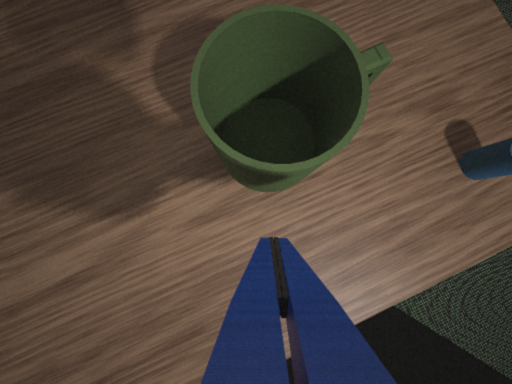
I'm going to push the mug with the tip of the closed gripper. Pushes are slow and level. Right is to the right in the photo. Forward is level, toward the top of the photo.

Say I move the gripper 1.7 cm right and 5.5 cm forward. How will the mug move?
It slides, and turns counterclockwise by about 5° (seen from above).

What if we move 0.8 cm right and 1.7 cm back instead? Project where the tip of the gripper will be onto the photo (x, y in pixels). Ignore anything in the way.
(289, 282)

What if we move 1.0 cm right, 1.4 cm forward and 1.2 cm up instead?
(298, 215)

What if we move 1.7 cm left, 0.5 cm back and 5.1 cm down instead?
(242, 242)

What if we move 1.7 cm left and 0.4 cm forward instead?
(237, 236)

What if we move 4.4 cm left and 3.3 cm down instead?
(199, 238)

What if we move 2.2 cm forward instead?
(272, 198)
